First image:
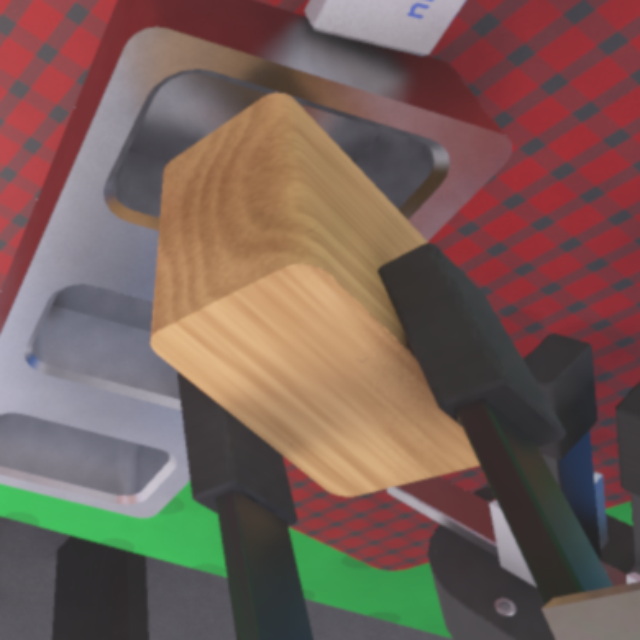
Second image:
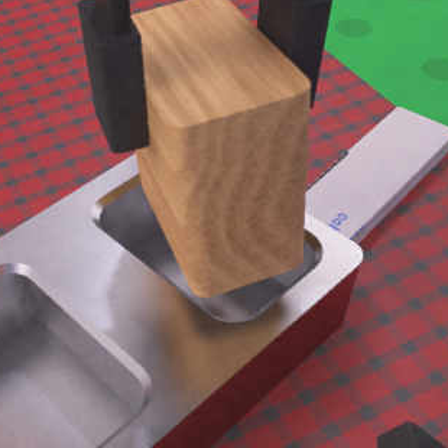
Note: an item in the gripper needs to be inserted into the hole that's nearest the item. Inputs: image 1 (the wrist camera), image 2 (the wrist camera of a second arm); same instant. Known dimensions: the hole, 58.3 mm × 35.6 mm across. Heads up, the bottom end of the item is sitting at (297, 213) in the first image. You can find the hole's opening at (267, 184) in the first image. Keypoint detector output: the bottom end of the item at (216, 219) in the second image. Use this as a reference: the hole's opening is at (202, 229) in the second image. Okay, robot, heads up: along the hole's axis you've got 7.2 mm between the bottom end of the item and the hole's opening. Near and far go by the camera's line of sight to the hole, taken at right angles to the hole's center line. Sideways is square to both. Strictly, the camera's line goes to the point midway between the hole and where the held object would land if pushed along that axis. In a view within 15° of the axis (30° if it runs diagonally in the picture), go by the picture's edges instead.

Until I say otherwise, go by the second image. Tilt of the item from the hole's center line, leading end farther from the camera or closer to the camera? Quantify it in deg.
closer, 4°

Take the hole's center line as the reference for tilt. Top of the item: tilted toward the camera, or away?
Away

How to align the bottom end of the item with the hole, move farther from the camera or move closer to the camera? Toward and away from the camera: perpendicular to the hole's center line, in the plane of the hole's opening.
farther

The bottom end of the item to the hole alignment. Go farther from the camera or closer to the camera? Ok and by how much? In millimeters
farther, 4 mm

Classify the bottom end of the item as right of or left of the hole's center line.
right

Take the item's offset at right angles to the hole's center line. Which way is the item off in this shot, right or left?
It's off to the right.

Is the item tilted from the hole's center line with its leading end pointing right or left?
right

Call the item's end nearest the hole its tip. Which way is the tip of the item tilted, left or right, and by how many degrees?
Right, 5 degrees

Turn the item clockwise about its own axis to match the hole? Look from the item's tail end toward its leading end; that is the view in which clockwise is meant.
no
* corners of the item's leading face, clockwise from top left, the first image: (155, 171), (280, 84), (441, 255), (309, 313)
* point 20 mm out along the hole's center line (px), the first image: (285, 250)
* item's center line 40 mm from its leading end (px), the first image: (322, 373)
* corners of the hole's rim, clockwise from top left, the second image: (87, 211), (177, 154), (327, 249), (235, 325)
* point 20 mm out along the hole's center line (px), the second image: (201, 171)
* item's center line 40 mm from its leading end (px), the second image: (200, 73)
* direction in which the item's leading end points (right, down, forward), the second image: [0.12, 0.63, 0.77]
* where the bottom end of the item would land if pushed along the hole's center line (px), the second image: (216, 238)
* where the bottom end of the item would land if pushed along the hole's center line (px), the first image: (290, 190)

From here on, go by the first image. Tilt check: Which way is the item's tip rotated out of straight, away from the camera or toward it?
The tip is rotated 3° away from the camera.

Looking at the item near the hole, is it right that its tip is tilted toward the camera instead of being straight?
No
